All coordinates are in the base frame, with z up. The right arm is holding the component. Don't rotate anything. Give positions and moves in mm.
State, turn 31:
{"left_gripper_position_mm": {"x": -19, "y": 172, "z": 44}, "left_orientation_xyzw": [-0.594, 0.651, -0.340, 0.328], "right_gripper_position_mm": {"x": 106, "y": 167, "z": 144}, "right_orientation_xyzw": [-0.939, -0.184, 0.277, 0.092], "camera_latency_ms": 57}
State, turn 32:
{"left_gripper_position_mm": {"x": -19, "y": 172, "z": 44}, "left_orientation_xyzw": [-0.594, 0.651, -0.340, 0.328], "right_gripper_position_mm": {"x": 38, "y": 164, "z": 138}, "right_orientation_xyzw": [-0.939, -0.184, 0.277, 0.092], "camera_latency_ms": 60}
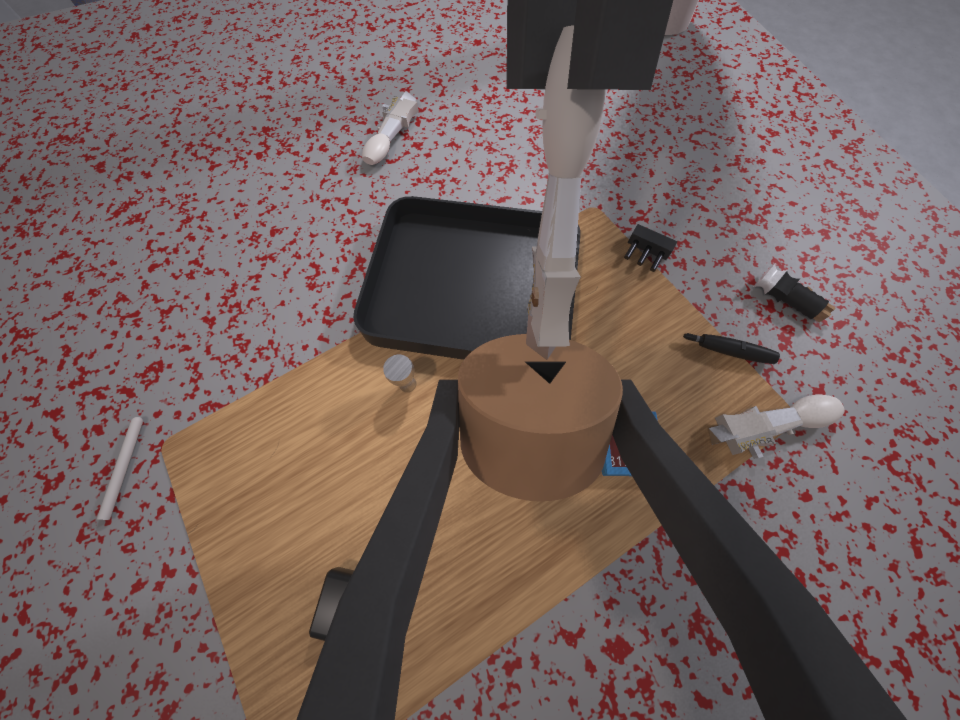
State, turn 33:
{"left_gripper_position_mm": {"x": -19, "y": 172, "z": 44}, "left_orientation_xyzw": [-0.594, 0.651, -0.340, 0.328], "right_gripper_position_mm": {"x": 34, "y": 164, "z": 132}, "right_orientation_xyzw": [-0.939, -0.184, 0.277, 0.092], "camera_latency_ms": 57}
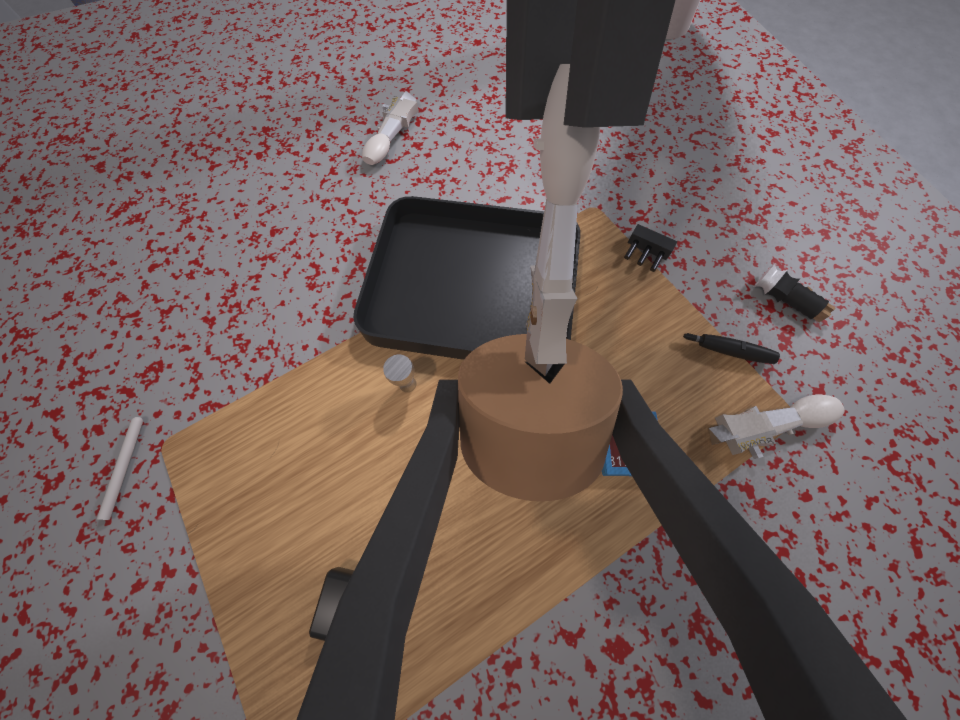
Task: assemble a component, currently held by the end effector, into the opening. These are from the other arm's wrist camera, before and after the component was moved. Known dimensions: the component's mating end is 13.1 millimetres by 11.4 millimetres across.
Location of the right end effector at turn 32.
{"x": 38, "y": 164, "z": 138}

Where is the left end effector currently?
{"x": -19, "y": 172, "z": 44}

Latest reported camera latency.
57 ms
